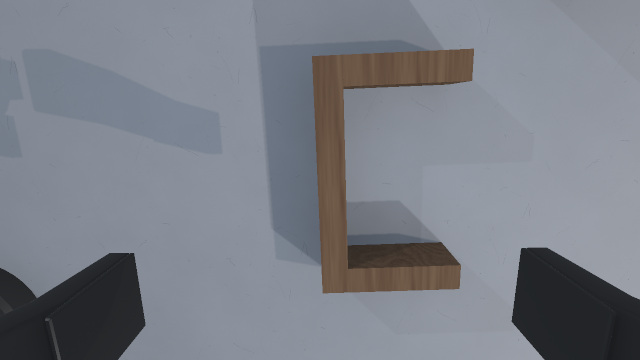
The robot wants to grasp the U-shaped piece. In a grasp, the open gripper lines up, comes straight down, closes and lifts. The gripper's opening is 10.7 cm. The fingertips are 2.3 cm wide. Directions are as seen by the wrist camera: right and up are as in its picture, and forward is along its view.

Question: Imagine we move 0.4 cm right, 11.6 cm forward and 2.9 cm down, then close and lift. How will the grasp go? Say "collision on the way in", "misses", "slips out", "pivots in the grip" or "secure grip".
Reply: collision on the way in

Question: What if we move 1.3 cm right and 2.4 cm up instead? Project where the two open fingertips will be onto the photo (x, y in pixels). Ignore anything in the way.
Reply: (184, 208) and (560, 202)

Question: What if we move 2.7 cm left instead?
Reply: (46, 289) and (419, 285)
